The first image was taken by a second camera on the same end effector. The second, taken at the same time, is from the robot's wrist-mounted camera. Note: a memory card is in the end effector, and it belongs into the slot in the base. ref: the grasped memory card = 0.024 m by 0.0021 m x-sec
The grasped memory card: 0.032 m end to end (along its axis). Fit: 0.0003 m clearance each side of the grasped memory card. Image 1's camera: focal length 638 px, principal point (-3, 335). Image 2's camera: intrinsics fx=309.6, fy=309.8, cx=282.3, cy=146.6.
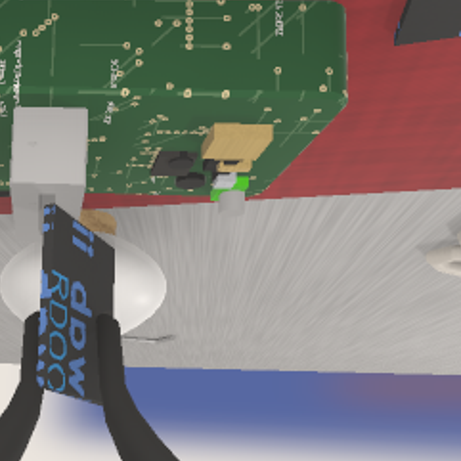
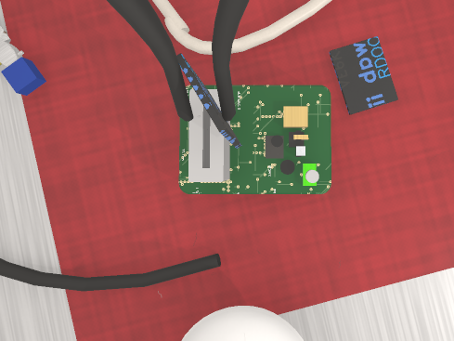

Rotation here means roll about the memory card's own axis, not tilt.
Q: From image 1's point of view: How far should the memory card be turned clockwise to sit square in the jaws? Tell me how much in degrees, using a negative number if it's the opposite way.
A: 32

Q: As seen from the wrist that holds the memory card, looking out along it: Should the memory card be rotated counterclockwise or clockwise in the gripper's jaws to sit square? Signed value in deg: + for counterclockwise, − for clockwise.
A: -32

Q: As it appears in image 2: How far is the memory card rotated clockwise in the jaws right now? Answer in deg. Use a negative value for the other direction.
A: -32

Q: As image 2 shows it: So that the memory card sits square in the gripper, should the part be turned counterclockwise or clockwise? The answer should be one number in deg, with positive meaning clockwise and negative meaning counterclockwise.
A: 32
